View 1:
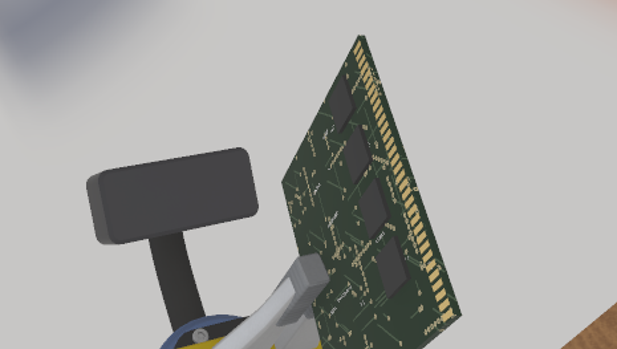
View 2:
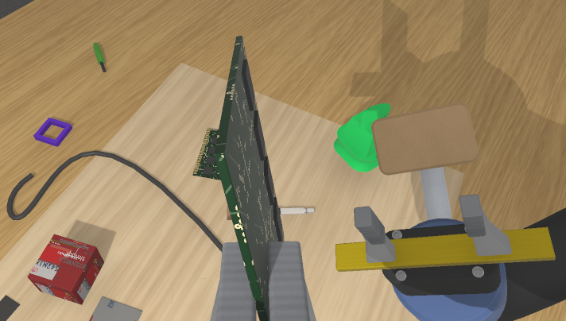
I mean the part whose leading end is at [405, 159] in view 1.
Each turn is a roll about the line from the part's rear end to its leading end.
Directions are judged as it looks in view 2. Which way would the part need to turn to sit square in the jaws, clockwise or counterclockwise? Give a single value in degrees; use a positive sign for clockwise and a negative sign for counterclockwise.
10

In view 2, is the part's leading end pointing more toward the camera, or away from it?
Away
